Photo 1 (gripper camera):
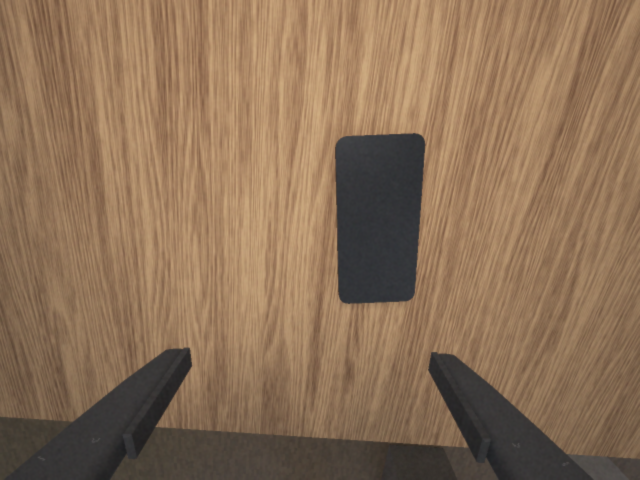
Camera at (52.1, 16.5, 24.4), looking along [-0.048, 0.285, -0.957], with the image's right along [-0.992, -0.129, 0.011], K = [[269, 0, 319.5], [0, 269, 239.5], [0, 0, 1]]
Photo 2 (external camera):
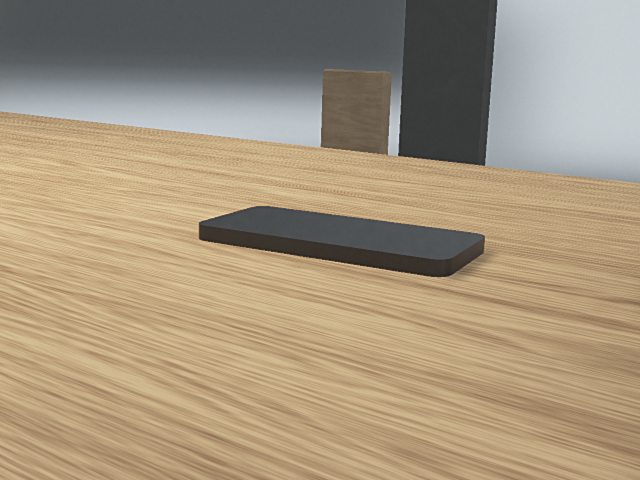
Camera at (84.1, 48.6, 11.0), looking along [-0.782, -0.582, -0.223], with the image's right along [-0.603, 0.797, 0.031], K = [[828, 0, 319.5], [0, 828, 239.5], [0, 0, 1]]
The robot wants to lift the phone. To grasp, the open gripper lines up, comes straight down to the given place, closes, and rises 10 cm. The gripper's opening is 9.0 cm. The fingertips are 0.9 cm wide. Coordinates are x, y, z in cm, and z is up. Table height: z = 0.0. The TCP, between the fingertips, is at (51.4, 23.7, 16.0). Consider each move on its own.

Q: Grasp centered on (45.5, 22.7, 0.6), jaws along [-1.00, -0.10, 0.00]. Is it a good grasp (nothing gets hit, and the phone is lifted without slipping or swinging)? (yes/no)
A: yes

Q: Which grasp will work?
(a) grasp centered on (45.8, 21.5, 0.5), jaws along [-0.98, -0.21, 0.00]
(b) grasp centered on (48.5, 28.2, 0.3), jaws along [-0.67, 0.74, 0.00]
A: (a)

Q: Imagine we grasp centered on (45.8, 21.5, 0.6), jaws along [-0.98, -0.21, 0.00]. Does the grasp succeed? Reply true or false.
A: true

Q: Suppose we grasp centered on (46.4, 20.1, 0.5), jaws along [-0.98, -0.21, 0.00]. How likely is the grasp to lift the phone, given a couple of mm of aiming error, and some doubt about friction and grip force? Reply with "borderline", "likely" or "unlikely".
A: likely

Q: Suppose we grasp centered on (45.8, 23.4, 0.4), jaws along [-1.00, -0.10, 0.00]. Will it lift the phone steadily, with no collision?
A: Yes

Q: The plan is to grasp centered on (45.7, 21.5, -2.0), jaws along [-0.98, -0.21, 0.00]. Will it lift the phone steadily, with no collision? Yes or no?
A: No
